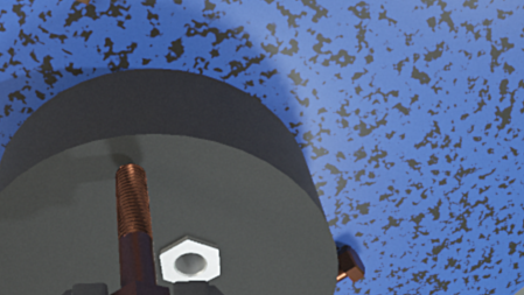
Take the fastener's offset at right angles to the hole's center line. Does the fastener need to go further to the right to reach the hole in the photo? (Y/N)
Y
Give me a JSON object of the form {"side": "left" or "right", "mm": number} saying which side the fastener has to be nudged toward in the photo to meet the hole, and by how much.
{"side": "right", "mm": 16}
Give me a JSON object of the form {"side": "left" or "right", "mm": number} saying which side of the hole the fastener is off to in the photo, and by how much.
{"side": "left", "mm": 16}
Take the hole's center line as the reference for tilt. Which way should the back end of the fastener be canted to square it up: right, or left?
It should be canted left.
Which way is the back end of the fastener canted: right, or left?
It's canted right.
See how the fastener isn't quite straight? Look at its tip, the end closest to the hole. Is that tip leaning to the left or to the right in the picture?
Left
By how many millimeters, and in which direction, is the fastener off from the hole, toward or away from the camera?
34 mm toward the camera
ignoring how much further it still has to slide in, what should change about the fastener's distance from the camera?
make it farther
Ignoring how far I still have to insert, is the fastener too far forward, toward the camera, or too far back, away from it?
It's too far forward.
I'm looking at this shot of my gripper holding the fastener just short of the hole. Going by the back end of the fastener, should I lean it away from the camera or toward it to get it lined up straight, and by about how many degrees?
Toward the camera, 4°
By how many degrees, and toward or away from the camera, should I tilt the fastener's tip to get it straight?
4 degrees, away from the camera.
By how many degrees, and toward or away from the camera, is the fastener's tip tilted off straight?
4 degrees, toward the camera.
